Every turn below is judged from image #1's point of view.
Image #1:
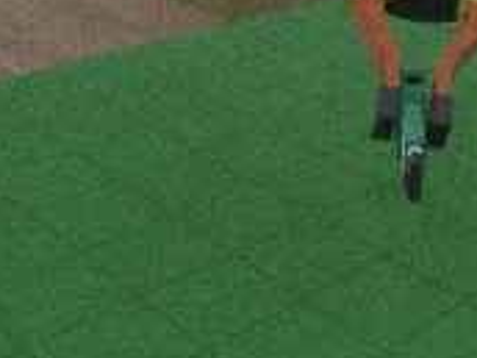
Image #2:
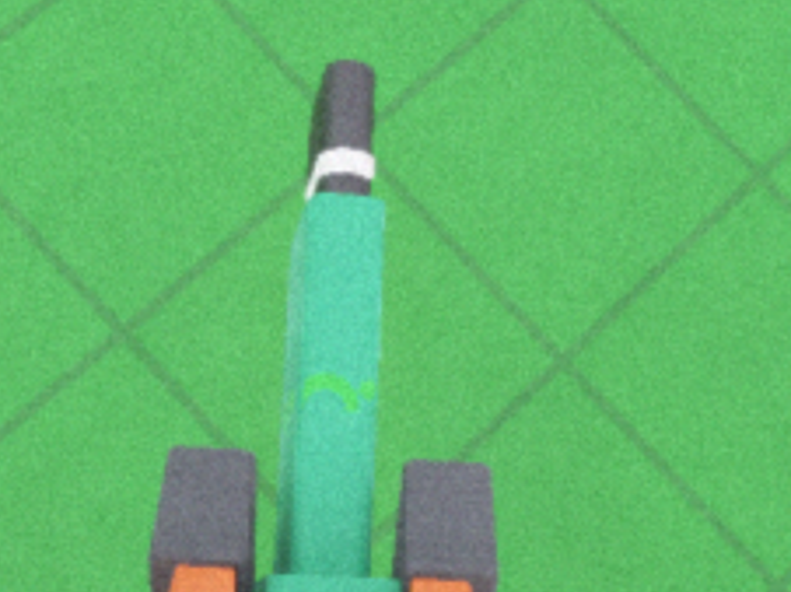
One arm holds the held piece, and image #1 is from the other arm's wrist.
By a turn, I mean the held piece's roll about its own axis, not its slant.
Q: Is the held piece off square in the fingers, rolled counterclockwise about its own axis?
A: Yes

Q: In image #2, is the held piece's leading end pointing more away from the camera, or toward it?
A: Away
